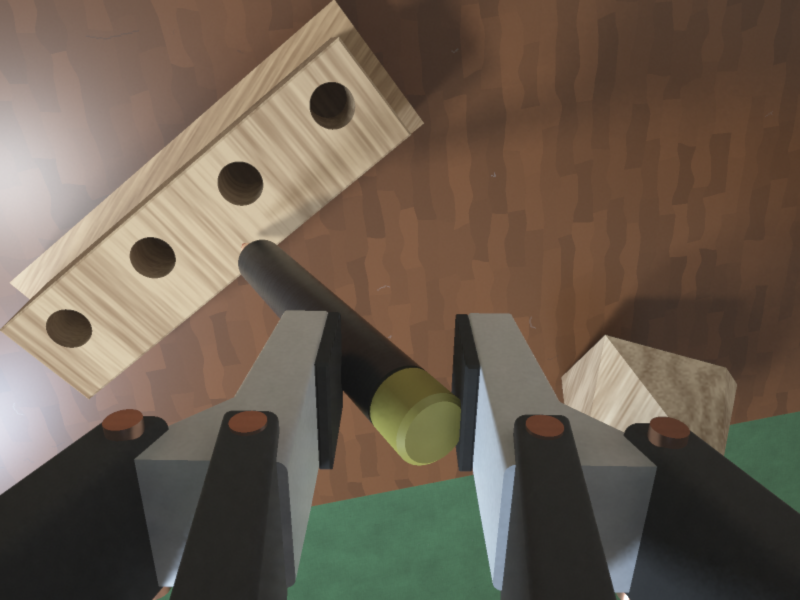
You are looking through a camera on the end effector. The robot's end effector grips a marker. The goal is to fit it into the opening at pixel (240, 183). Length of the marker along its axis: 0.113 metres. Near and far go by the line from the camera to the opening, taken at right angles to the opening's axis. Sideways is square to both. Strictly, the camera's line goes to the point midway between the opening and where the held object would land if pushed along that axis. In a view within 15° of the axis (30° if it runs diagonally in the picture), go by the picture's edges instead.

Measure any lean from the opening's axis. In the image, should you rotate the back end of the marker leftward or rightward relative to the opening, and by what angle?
Leftward, 18°
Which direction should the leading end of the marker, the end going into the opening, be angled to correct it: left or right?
right
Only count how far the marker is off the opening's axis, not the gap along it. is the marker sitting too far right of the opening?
yes
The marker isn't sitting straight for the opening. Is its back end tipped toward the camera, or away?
Toward
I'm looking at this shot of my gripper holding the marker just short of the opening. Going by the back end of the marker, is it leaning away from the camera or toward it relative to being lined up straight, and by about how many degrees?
Toward the camera, 7°
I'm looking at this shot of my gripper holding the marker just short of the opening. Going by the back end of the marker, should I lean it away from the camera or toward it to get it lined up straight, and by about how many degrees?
Away from the camera, 7°
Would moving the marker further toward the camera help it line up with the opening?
Yes
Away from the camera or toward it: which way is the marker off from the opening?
away
